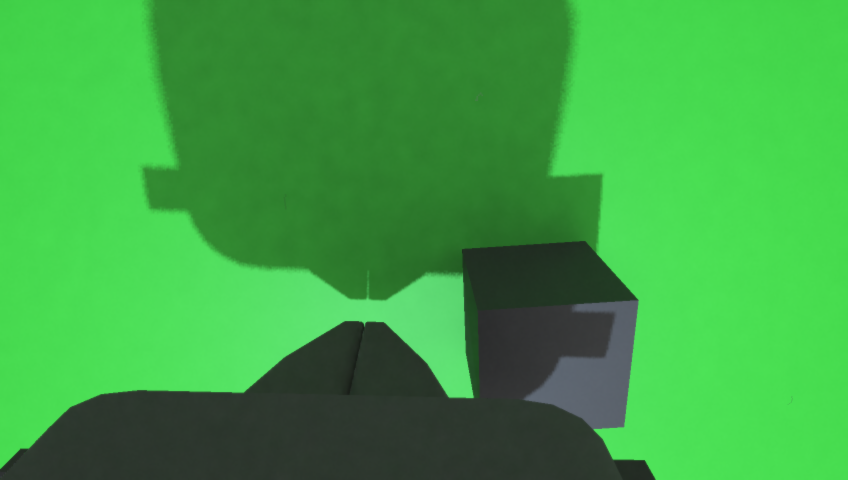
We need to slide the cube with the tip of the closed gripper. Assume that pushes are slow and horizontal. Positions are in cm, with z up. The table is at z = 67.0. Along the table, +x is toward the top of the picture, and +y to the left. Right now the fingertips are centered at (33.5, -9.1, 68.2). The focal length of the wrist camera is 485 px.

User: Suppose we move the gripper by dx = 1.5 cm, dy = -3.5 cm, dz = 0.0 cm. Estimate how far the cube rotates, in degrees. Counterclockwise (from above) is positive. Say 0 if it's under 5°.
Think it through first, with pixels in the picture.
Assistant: The push goes from (364, 331) to (496, 281).
In the picture, it goes mostly right.
The center of mass is at (536, 331). Projected to the push's height, it's at (532, 320).
The push's line passes above the center of mass.
Pushing right, above the center of mass, turns it clockwise.
Answer: -27
